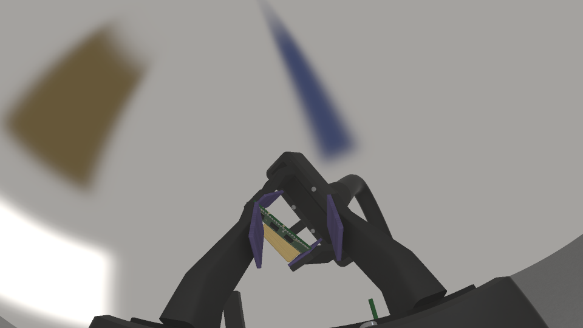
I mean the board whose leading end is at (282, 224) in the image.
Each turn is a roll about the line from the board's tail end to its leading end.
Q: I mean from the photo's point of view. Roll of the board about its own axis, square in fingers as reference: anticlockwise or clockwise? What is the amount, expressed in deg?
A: anticlockwise, 13 degrees

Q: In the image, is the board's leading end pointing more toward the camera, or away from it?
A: toward

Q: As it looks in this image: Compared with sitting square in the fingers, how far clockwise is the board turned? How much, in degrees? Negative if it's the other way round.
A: -13

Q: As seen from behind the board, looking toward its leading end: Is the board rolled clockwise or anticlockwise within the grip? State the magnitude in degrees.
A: clockwise, 13 degrees
